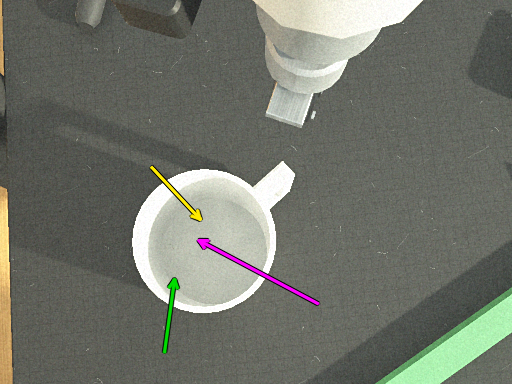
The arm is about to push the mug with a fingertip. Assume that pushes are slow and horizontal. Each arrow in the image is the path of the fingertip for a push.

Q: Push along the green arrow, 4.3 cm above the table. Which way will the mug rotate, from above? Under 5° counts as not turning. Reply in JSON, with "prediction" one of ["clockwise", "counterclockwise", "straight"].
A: {"prediction": "clockwise"}
